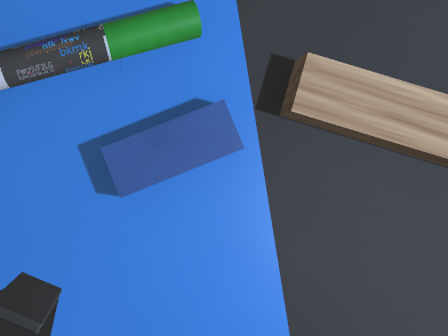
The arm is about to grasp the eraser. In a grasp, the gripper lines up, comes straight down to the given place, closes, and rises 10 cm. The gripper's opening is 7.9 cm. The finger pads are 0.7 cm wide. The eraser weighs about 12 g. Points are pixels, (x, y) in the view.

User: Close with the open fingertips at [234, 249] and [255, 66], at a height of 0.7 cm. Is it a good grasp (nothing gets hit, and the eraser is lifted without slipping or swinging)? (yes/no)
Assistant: no
